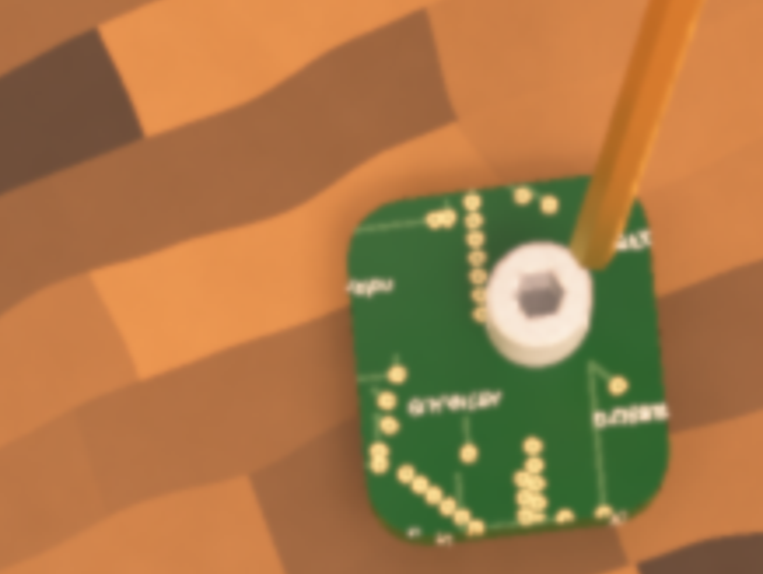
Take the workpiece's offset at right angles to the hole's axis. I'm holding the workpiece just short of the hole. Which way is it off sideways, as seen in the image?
Right.
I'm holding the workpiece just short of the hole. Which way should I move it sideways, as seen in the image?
Left.
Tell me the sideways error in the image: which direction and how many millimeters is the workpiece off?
Right, 4 mm
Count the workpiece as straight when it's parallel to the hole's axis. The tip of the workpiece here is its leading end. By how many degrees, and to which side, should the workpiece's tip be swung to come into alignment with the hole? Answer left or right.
6 degrees, right
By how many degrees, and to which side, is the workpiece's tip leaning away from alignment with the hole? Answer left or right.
6 degrees, left
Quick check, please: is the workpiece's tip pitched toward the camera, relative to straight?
Yes
